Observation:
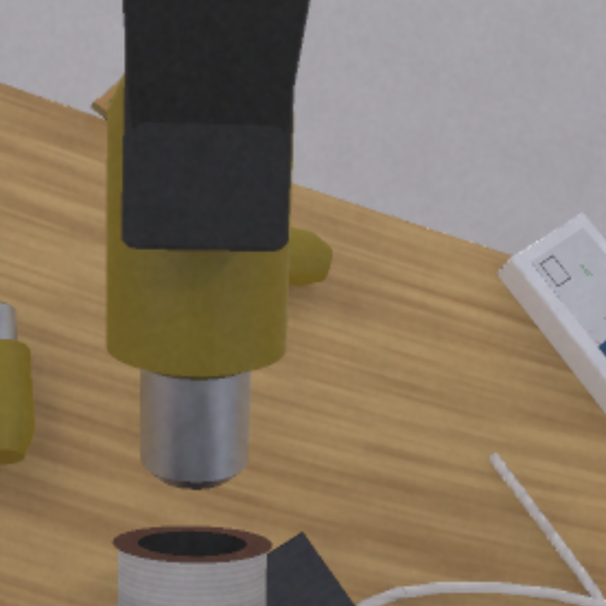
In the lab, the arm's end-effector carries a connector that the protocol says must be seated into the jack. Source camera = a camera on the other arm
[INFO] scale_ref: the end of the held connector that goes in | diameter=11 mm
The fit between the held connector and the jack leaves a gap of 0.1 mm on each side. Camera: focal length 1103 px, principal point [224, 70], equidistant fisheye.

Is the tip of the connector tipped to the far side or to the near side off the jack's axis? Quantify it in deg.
Far side, 15°
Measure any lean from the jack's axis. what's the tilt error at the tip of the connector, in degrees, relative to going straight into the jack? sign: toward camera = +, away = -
-15°
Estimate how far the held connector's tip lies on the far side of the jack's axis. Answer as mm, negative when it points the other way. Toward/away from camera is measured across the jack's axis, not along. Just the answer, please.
0.0
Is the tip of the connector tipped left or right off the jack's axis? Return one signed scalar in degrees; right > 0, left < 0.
0
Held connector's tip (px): [194, 473]
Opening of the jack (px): [192, 543]
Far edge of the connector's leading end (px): [194, 458]
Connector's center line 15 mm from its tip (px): [196, 336]
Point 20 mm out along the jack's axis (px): [195, 353]
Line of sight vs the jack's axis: 76°
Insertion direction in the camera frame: [-0.02, 0.98, -0.19]
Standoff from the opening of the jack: 7.5 mm
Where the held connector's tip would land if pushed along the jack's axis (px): [192, 543]
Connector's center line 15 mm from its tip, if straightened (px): [196, 329]
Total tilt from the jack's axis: 15°
